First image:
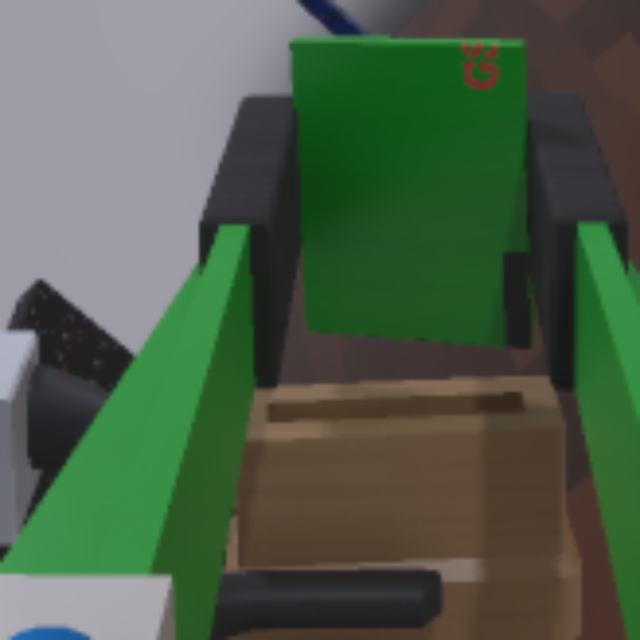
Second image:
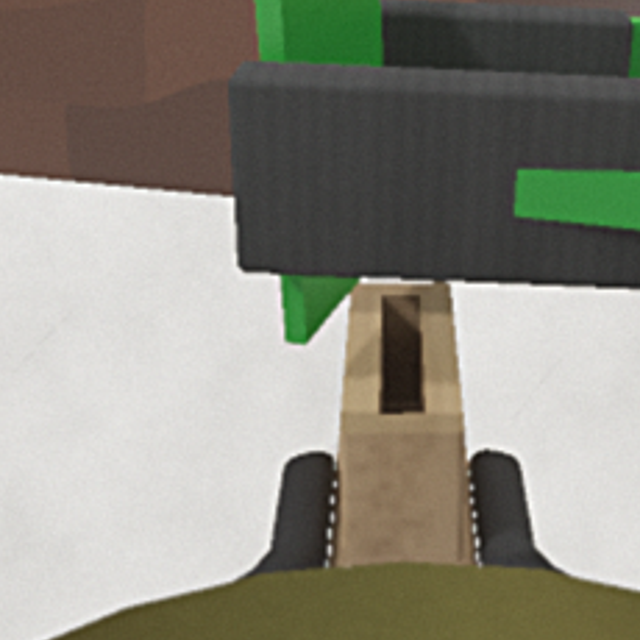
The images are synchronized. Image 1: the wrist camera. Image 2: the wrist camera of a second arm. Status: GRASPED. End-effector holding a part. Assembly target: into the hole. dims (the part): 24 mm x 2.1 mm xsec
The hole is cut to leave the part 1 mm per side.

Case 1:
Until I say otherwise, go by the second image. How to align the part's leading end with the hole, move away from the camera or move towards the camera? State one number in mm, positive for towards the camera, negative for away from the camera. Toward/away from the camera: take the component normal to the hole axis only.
+3.0
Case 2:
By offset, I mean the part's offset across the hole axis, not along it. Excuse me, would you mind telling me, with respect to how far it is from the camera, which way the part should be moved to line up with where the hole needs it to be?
Nearer the camera
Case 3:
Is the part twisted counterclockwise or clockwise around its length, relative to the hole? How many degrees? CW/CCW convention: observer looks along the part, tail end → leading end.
17.6° clockwise
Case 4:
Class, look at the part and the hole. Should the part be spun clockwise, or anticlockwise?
anticlockwise
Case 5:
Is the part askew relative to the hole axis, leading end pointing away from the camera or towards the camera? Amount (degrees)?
0.7° away
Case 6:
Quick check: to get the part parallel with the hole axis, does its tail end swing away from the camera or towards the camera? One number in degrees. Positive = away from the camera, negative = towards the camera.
+0.7
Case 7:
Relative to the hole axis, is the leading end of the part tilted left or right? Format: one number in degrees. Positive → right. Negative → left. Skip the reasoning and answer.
+1.4
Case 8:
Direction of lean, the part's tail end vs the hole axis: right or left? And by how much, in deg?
1.4° left
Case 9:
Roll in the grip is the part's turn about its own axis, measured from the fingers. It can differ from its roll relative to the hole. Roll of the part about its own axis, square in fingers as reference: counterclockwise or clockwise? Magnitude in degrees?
14.1° clockwise
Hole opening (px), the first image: [395, 407]
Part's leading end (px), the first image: [418, 337]
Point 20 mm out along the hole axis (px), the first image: [389, 221]
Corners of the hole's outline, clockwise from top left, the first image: [267, 402], [521, 391], [527, 411], [266, 422]
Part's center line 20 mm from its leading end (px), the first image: [410, 153]
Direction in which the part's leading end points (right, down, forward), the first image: [0.05, 0.98, 0.17]
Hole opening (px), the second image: [401, 349]
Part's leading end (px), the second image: [341, 292]
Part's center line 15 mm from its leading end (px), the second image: [332, 140]
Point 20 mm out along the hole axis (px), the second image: [399, 147]
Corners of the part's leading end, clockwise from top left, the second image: [370, 245], [389, 247], [307, 347], [284, 344]
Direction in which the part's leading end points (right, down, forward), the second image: [0.00, 0.87, 0.50]
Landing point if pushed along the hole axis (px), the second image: [343, 336]
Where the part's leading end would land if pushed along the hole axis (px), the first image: [419, 379]
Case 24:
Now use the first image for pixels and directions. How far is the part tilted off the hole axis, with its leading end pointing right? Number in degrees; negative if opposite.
+0.8
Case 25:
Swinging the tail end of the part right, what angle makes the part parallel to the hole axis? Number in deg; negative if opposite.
+0.8
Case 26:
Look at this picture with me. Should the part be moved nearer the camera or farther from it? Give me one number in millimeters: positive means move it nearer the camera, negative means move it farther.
+5.9 mm
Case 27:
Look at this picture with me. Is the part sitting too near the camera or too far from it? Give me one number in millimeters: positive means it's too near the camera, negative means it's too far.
-5.9 mm
